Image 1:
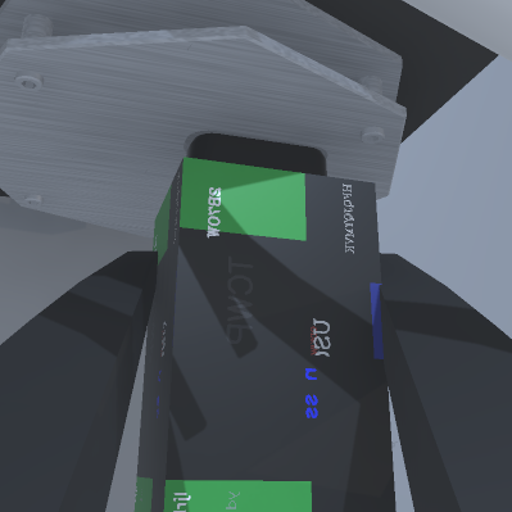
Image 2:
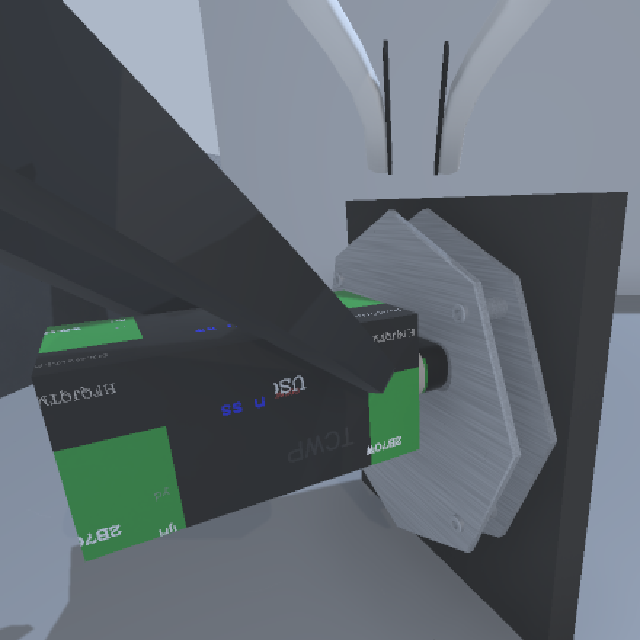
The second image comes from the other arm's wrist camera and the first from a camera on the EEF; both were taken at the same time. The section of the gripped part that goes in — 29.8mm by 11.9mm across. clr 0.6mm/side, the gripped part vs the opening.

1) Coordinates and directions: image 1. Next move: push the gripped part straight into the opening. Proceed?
Yes. It's lined up and straight, so push it straight in.

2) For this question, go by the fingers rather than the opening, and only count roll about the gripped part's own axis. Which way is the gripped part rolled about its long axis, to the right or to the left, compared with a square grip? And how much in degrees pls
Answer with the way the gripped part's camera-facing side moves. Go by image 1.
Right, 17 degrees
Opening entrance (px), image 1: (256, 152)
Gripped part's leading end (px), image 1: (257, 152)
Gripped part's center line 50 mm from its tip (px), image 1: (255, 395)
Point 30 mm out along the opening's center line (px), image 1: (254, 289)
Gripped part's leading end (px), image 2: (416, 355)
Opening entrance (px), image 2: (416, 357)
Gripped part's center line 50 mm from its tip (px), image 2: (228, 396)
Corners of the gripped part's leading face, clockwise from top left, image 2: (389, 325), (448, 347), (447, 390), (390, 362)
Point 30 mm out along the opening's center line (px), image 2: (313, 379)
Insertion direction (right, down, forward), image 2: [0.84, -0.19, 0.50]
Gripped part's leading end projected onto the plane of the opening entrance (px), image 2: (416, 355)
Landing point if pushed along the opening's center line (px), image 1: (257, 151)

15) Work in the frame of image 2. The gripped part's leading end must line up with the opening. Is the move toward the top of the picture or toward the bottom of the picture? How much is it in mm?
0 mm
